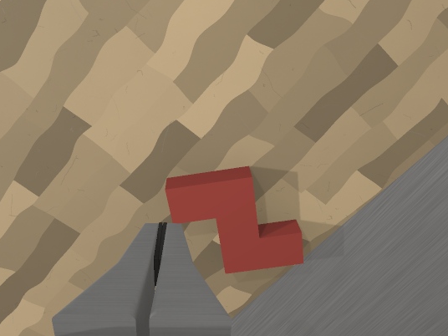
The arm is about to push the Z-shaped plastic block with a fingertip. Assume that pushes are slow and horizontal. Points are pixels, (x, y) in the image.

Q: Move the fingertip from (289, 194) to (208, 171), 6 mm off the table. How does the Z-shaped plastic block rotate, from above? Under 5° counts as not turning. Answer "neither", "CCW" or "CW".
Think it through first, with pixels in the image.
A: In the image, it goes mostly left.
The center of mass is at (236, 221).
The push's line passes above the center of mass.
Pushing left, above the center of mass, turns it counterclockwise.
Answer: CCW
